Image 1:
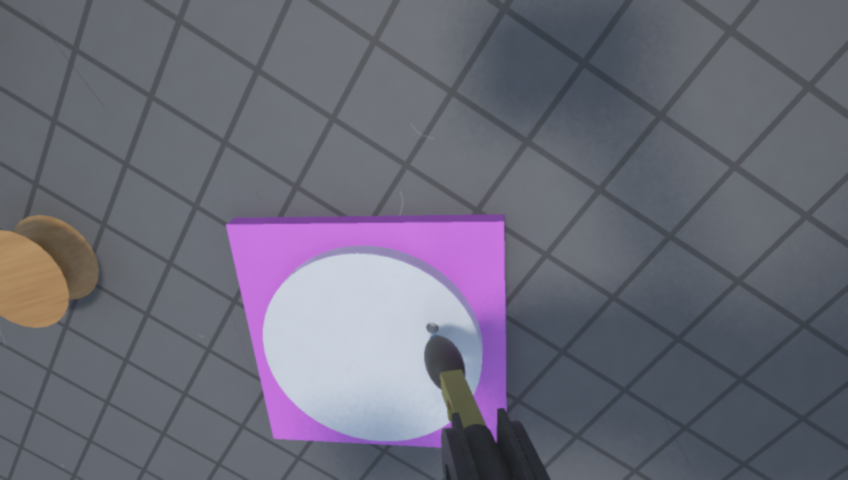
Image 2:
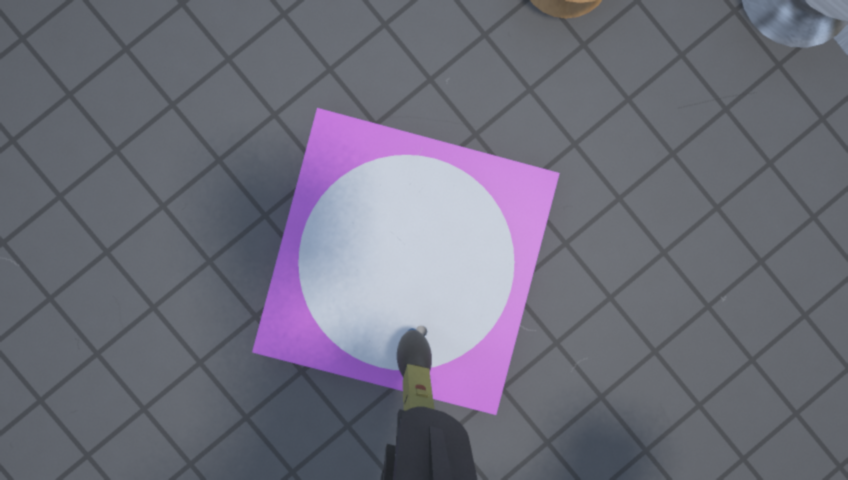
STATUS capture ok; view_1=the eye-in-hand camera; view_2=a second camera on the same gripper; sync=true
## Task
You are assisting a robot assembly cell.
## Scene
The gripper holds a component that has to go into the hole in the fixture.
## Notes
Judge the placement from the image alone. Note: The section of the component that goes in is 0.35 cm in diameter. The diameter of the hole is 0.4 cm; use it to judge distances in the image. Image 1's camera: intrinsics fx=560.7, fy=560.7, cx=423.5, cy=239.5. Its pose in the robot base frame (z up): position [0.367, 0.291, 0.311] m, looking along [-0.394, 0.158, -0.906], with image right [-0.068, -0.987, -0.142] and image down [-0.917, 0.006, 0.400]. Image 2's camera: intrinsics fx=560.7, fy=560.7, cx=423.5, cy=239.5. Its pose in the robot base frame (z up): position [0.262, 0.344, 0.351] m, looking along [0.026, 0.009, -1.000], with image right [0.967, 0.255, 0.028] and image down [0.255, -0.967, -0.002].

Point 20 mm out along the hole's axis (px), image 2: [422, 342]
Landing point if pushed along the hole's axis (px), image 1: [435, 336]
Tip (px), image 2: [412, 332]
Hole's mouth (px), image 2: [421, 331]
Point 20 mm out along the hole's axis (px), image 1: [423, 367]
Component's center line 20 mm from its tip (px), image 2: [415, 364]
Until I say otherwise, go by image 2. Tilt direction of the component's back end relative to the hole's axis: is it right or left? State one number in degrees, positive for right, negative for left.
1.9
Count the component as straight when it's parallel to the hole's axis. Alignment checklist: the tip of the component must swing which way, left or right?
right
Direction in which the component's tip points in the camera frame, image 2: [-0.06, -0.32, 0.95]
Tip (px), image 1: [434, 339]
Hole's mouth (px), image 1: [432, 328]
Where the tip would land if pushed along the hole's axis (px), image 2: [412, 331]
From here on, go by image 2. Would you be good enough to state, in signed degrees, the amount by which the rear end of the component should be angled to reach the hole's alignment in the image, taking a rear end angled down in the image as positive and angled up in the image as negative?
-18.8°
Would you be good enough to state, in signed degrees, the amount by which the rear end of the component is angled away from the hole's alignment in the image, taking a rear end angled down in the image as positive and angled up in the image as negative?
+18.8°
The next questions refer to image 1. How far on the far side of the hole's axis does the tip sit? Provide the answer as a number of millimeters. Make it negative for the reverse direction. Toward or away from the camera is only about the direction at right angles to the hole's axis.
2.6
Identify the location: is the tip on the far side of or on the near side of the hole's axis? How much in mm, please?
2.6 mm to the far side
